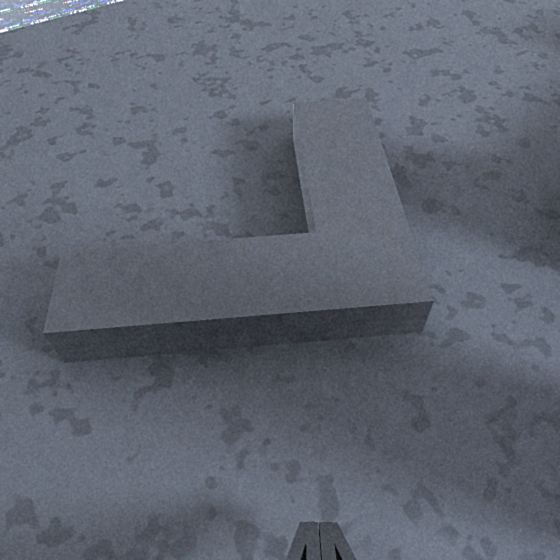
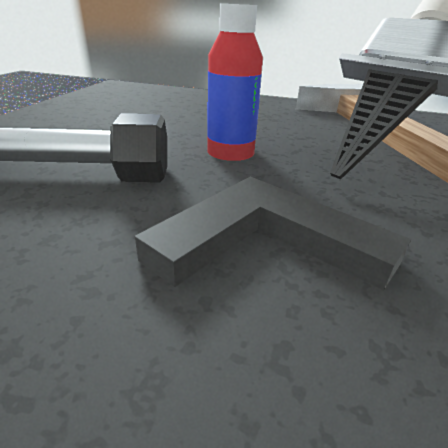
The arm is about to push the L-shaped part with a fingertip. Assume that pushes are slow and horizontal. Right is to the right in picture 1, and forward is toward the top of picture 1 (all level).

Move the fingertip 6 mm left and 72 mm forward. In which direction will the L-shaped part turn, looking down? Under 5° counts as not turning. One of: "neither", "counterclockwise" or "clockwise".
neither

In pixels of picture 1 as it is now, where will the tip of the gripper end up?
(288, 272)

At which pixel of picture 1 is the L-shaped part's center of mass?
(285, 240)

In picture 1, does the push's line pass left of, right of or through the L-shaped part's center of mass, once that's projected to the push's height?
Through it

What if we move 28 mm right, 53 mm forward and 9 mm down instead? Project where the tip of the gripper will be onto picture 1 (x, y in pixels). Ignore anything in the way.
(405, 340)

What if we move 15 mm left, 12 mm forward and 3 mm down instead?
(251, 481)

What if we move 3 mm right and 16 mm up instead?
(338, 513)
